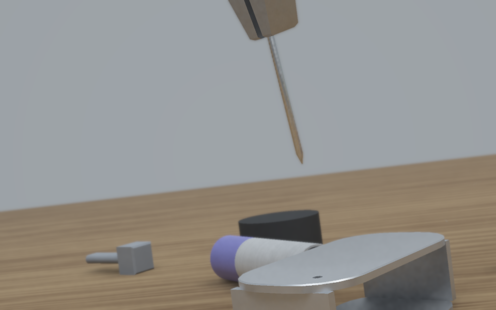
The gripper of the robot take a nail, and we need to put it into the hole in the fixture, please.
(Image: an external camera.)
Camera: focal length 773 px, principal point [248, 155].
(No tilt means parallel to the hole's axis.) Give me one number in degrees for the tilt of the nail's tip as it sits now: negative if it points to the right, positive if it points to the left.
-7°

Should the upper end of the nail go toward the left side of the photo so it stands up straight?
No

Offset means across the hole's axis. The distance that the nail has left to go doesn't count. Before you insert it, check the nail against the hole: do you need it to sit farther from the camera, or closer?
Closer

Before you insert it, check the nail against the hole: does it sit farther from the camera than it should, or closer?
Farther

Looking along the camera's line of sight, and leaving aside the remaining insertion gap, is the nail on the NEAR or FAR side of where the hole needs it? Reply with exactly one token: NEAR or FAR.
FAR

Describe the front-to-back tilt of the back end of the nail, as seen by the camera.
Leaning toward the camera

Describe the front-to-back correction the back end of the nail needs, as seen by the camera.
Leaning away from the camera

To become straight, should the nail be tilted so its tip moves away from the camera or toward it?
It should be tilted so its tip moves toward the camera.
